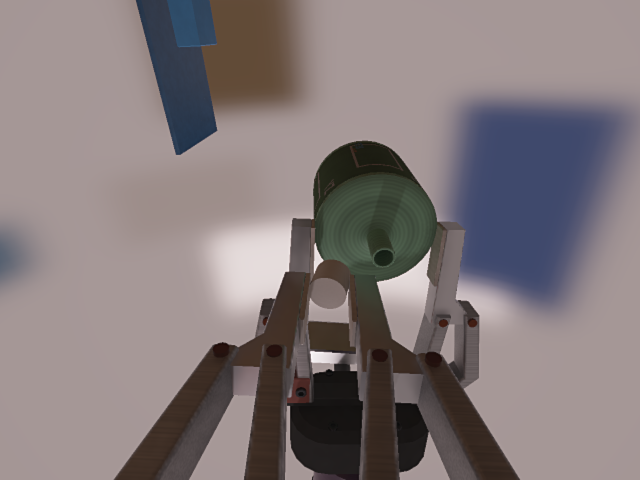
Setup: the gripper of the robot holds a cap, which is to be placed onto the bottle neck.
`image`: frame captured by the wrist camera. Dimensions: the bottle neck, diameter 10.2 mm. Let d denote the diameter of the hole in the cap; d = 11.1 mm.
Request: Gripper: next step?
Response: Swing the cap's rear end 14° right and 3° farther from the camera, pivoting on its leading end. Shift the cap 22.3 mm right and 1.7 mm closer to the camera. Then guide it straight on.
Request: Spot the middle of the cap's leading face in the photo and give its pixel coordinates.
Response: [333, 274]
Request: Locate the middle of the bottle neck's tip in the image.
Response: [383, 258]
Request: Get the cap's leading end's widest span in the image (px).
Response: 36 px
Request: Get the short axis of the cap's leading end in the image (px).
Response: 29 px
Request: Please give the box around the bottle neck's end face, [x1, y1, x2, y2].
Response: [371, 247, 395, 267]
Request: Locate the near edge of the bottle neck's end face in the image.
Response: [382, 248]
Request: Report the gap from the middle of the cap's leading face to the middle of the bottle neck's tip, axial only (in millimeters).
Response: 1.9 mm
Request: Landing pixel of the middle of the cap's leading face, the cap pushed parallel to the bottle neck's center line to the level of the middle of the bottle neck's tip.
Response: [333, 271]
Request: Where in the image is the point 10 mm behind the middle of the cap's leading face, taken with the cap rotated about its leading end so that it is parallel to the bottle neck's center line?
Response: [334, 288]
